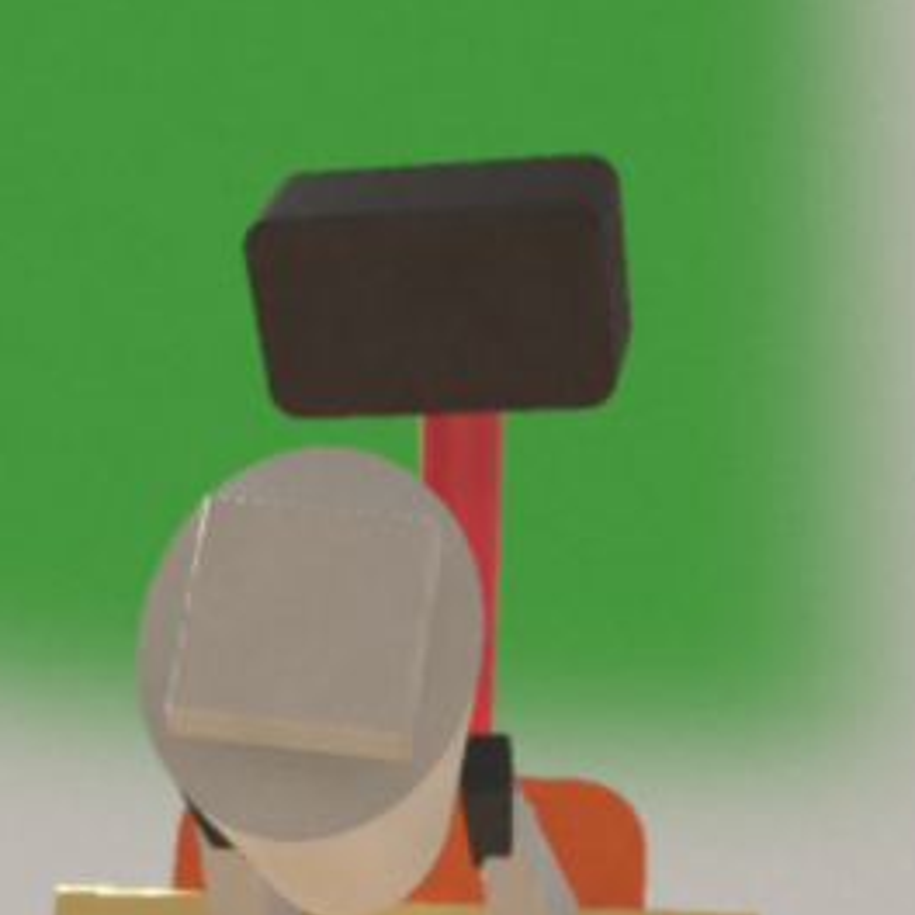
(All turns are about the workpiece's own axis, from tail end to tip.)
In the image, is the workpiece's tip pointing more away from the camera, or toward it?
toward
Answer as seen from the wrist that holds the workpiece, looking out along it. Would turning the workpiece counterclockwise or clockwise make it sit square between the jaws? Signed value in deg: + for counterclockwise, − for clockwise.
-5
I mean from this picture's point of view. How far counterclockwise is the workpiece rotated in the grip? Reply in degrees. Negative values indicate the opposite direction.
-5
